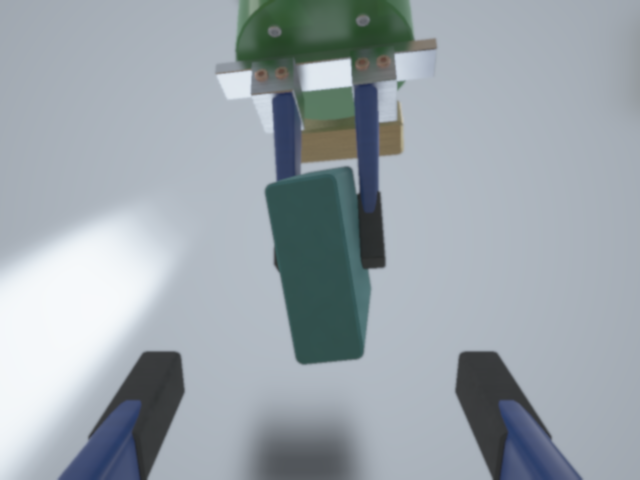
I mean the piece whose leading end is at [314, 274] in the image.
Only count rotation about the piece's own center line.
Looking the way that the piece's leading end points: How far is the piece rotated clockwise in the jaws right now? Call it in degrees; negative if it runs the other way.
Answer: 4
